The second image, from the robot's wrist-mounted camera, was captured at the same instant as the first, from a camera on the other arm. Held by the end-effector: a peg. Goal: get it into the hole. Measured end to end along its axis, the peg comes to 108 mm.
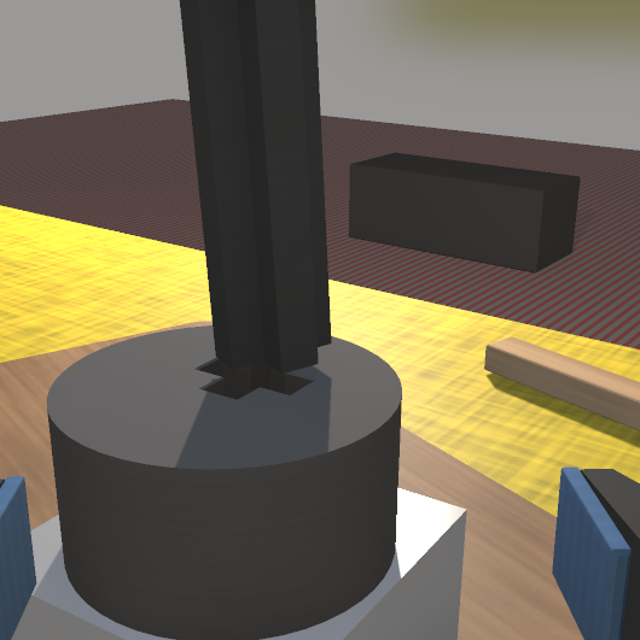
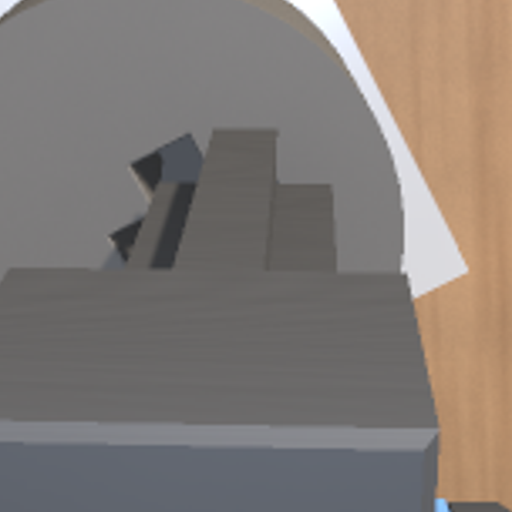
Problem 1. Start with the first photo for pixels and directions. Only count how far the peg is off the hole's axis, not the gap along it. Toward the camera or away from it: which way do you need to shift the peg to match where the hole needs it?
Toward
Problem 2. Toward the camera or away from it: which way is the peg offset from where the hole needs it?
Away
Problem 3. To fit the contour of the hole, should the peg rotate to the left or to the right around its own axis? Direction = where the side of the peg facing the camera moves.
Right
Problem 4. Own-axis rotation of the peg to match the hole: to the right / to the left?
Right
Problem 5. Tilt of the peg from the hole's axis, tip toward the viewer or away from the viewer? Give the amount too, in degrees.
2° away
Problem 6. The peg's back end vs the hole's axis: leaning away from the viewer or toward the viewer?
Toward
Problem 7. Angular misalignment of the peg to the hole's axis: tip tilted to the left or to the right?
Right
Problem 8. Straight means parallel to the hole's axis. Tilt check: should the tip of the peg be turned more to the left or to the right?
left
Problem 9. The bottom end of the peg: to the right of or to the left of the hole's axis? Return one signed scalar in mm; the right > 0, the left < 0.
+4.2
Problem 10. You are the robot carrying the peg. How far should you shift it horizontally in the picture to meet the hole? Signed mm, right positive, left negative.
-4.2 mm
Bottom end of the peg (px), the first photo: [274, 350]
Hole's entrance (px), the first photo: [254, 374]
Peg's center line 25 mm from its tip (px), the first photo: [265, 236]
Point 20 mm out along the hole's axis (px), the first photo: [252, 281]
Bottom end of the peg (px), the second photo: [244, 213]
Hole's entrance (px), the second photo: [201, 225]
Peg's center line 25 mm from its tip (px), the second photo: [236, 269]
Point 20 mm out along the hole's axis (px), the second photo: [200, 268]
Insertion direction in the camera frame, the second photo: [-0.02, -0.33, 0.94]
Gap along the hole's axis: 3.3 mm
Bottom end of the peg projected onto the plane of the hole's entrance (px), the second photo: [244, 206]
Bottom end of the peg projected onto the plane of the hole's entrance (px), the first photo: [274, 364]
